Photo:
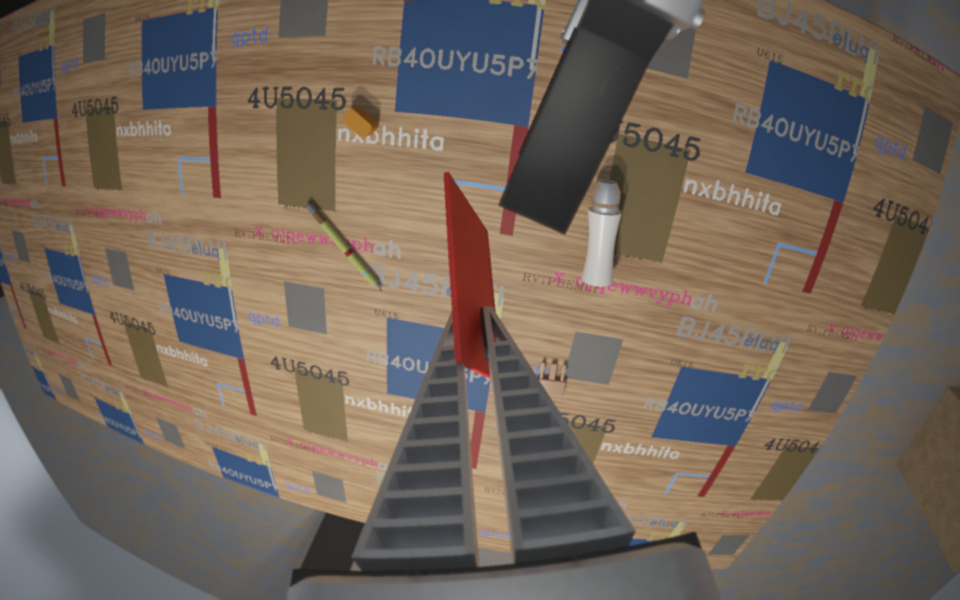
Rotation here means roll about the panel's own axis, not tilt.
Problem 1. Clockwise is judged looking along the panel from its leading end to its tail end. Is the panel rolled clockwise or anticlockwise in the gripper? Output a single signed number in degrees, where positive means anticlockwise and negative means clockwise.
-16
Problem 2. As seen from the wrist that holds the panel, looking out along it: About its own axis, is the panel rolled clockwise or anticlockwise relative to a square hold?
anticlockwise
